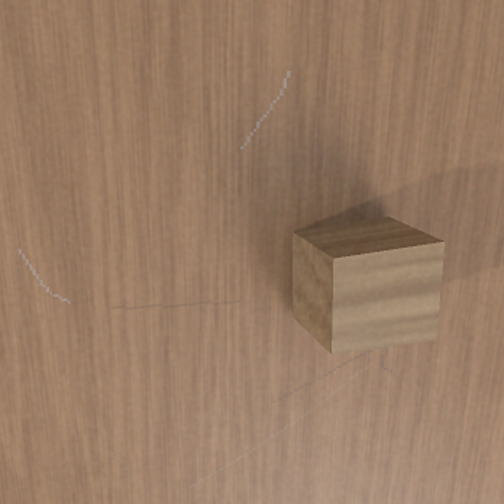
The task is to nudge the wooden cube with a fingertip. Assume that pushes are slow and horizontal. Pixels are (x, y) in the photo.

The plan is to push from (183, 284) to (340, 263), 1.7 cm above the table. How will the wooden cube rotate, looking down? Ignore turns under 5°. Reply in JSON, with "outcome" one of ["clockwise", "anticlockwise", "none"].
{"outcome": "clockwise"}
